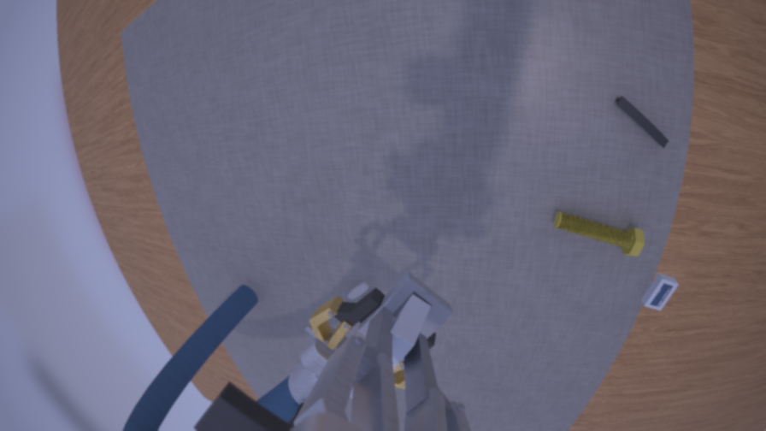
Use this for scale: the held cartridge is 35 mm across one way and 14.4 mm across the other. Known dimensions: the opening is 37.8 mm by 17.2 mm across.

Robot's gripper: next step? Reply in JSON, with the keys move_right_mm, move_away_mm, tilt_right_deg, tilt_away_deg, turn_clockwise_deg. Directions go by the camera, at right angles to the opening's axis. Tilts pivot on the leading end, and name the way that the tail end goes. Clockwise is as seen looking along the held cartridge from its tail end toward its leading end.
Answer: {"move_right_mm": -2.2, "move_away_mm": 2.3, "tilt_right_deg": 16, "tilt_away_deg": -2, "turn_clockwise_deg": 10}
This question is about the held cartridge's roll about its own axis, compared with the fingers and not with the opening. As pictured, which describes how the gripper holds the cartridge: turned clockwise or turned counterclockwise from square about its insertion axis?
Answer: It's held turned counterclockwise from square.
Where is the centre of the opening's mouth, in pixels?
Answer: (405, 316)
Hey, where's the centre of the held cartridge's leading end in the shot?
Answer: (408, 317)
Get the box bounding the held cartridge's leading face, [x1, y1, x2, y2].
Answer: [389, 295, 429, 338]
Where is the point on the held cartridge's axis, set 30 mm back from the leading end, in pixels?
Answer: (396, 341)
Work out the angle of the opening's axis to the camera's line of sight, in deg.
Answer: 26.4 deg
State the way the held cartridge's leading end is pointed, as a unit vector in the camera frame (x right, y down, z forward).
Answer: [0.32, -0.18, 0.93]
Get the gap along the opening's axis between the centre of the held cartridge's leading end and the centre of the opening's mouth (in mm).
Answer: 6.5 mm
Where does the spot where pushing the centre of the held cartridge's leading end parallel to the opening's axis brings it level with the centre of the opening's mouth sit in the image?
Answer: (408, 313)
